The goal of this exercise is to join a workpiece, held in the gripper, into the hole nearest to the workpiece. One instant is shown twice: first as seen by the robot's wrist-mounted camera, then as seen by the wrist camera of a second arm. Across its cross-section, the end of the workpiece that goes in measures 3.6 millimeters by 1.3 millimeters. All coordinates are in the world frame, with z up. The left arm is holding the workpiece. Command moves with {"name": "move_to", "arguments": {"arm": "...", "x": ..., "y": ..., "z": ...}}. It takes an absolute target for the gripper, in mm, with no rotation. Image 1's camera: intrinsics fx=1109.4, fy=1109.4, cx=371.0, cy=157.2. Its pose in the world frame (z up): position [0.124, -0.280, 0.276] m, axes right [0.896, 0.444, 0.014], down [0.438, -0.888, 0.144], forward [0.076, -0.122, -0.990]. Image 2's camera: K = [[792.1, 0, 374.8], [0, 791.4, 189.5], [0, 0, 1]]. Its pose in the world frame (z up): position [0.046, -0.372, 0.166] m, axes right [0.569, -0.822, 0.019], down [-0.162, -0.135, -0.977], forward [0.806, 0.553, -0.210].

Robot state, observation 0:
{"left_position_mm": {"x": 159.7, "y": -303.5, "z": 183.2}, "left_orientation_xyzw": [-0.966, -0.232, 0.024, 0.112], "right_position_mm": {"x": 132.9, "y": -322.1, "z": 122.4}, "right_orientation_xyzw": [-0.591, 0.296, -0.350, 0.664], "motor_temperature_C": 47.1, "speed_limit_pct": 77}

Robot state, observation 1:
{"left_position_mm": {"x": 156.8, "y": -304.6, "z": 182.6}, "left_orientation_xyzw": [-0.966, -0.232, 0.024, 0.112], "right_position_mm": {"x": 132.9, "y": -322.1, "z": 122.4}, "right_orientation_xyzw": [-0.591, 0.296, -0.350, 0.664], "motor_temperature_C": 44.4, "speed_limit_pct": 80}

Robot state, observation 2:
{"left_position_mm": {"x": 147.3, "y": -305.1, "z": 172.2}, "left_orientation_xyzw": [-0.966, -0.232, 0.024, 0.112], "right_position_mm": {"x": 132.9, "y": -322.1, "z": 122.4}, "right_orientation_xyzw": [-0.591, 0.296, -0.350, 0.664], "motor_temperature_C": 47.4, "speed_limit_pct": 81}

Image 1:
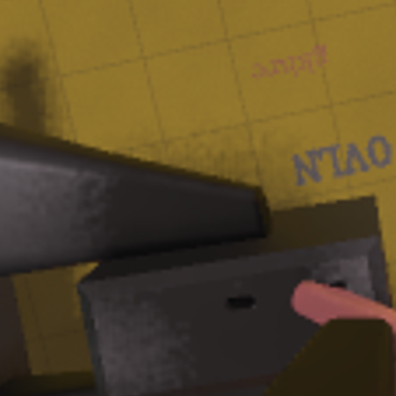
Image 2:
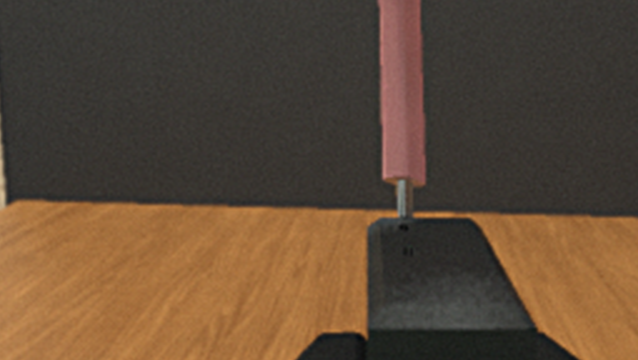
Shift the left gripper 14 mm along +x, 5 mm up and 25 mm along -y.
{"name": "move_to", "arguments": {"arm": "left", "x": 161.3, "y": -330.1, "z": 177.2}}
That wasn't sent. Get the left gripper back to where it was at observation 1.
{"name": "move_to", "arguments": {"arm": "left", "x": 156.8, "y": -304.6, "z": 182.6}}
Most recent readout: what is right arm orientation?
[-0.591, 0.296, -0.350, 0.664]
